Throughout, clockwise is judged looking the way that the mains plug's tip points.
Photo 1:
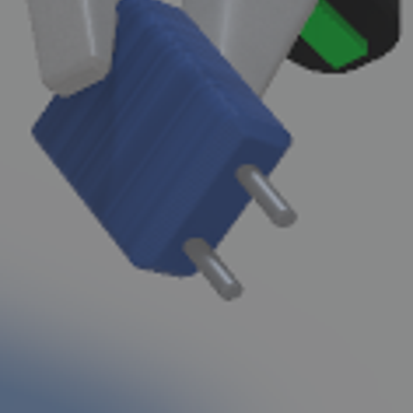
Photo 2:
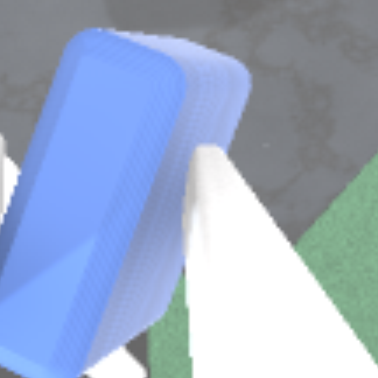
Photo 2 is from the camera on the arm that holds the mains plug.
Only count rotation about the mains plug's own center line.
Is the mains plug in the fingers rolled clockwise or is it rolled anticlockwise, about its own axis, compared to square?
clockwise
